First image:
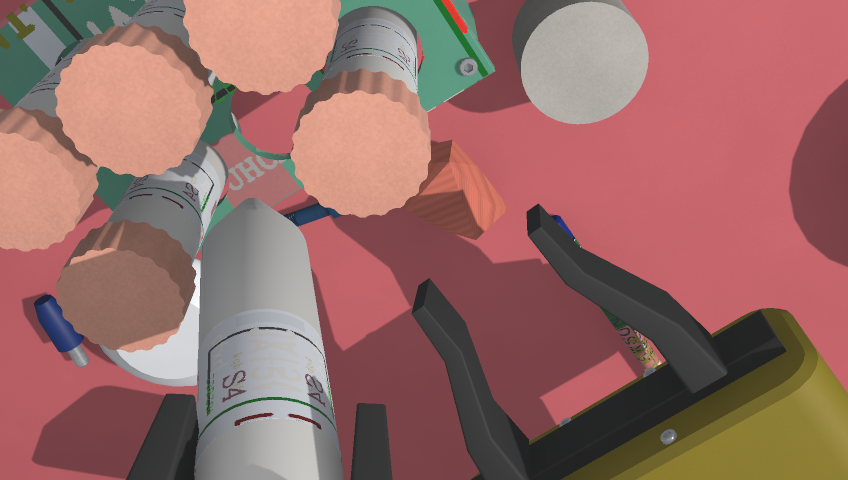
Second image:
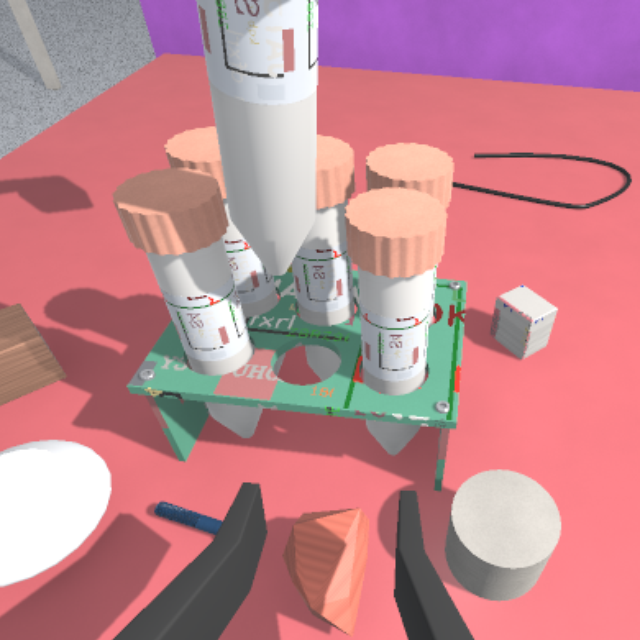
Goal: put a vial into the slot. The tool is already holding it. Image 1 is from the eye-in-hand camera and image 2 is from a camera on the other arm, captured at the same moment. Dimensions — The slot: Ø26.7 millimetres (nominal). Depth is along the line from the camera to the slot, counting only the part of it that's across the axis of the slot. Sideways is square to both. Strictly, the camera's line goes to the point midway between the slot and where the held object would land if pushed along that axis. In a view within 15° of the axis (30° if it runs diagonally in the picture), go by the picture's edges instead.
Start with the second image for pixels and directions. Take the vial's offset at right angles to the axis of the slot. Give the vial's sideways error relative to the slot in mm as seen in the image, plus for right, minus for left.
-4.5 mm
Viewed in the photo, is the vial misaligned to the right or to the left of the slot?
Left
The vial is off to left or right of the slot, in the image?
Left
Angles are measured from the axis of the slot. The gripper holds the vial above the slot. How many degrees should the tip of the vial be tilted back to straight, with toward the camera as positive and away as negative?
+10°
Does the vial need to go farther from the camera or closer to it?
Farther from the camera, by 3.0 mm.
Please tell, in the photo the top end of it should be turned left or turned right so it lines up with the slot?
left
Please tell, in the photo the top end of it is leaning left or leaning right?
right
